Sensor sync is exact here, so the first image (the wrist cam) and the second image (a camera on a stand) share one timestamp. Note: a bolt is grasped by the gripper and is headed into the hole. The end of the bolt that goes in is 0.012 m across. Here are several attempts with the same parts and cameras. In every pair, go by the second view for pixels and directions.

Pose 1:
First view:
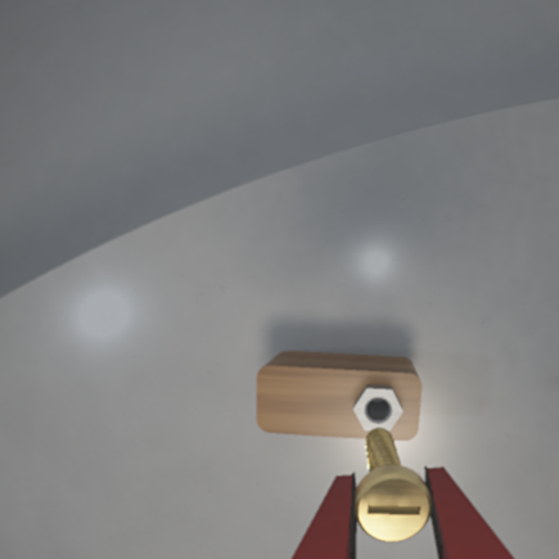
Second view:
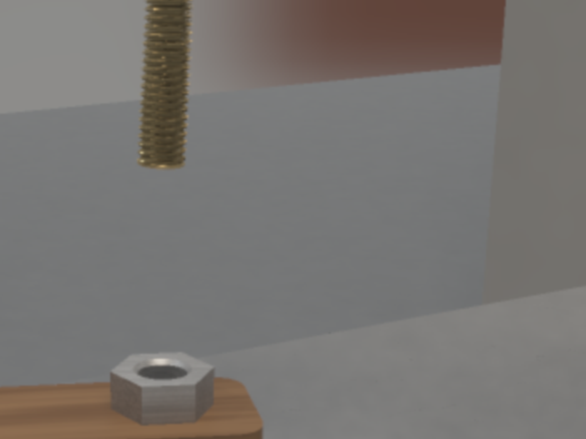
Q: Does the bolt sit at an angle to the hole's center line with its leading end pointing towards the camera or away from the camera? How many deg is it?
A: Towards, 2°
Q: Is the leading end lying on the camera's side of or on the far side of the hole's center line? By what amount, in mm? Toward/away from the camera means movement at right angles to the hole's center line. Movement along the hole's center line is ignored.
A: Far side, 1.5 mm
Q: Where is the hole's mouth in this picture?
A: [162, 369]
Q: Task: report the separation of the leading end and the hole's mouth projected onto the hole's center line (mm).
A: 51.7 mm

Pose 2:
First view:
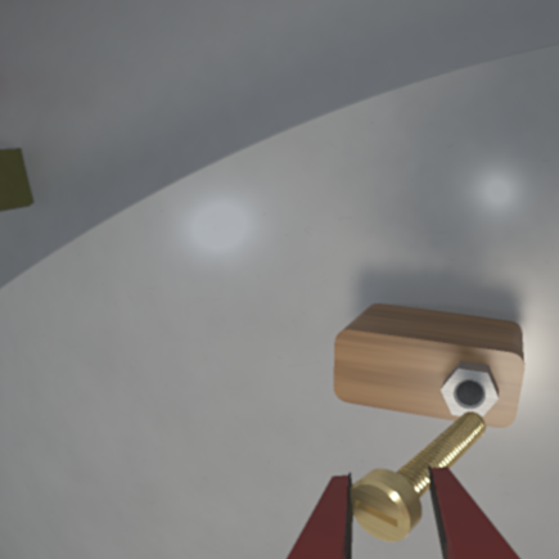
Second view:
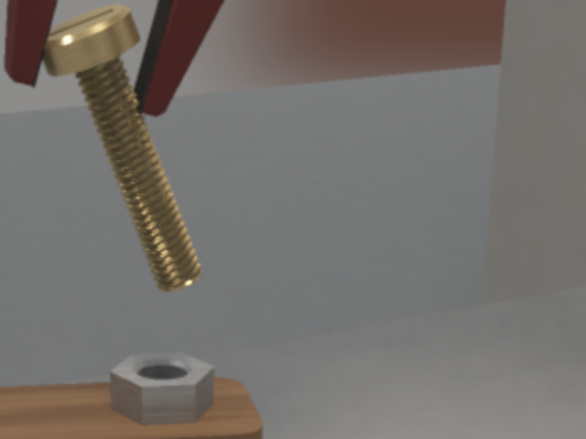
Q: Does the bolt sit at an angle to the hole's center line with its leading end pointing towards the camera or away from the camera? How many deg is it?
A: Away, 5°
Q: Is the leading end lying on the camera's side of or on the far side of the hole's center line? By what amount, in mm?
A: Camera's side, 1.3 mm
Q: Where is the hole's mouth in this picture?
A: [162, 369]
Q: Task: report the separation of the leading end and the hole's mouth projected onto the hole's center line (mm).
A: 23.6 mm
